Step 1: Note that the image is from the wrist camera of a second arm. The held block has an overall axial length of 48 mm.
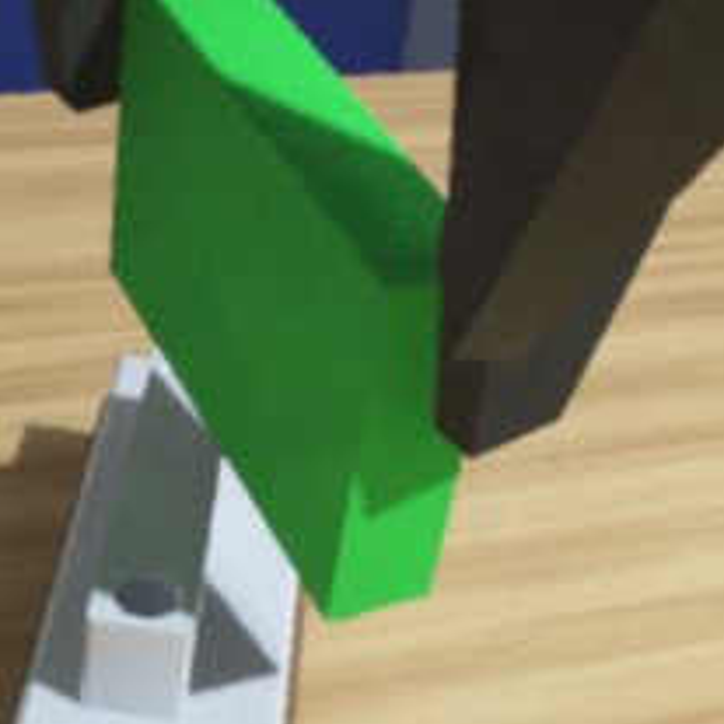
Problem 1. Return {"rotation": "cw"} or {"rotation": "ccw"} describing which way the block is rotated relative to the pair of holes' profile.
{"rotation": "ccw"}
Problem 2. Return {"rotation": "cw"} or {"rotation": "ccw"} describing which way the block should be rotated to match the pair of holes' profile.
{"rotation": "cw"}
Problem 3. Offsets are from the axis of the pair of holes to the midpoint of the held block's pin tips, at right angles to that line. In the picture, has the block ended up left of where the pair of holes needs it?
No
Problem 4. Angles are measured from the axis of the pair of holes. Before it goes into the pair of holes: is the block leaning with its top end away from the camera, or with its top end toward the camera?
toward
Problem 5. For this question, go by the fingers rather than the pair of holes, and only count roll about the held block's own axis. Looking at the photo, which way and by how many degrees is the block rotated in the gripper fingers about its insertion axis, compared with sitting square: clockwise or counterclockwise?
clockwise, 13°
